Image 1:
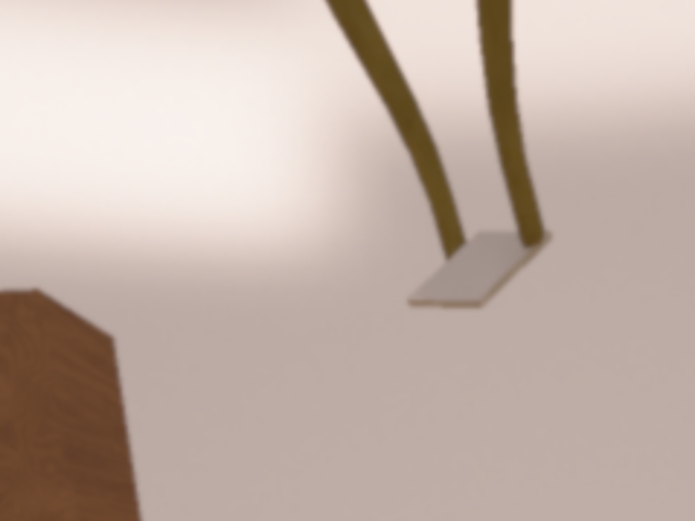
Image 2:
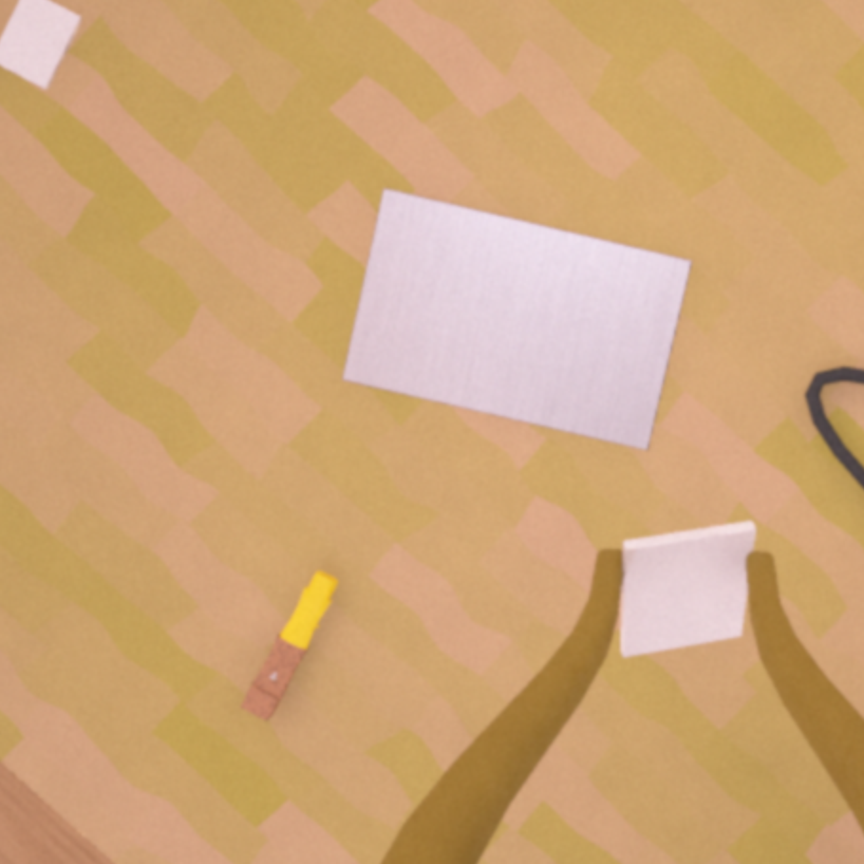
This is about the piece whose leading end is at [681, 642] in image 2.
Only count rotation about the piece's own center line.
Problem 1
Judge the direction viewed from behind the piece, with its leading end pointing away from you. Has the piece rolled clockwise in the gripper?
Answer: No

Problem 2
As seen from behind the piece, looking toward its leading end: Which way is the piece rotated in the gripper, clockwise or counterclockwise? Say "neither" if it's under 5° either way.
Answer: Counterclockwise

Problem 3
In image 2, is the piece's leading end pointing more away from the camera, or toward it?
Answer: Away

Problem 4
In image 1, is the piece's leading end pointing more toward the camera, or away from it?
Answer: Toward
